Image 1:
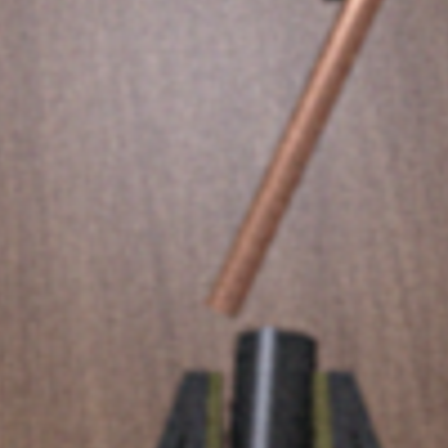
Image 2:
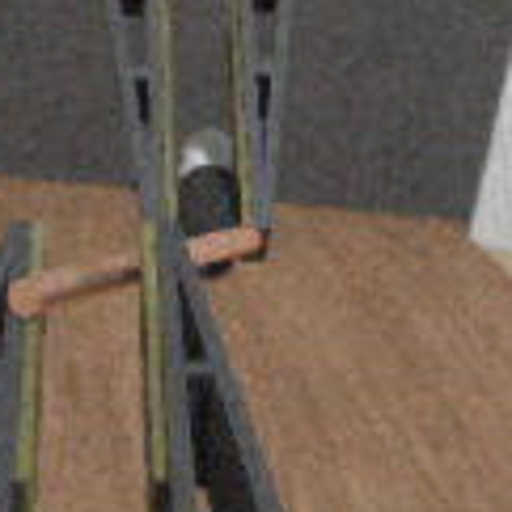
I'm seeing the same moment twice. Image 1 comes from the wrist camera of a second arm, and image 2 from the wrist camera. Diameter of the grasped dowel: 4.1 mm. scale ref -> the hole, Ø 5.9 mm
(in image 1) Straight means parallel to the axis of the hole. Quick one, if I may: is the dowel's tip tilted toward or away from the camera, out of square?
Away
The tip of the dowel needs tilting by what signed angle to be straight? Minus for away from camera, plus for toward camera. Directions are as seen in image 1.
+23.3°
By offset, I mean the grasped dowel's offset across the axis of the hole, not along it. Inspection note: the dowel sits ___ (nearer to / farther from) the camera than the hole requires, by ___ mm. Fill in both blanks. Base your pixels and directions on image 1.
Nearer to, 3.8 mm
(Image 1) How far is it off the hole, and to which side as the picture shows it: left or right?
6.9 mm to the left
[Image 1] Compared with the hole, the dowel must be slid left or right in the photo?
Right
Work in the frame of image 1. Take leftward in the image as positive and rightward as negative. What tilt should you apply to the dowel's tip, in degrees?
-20.2°
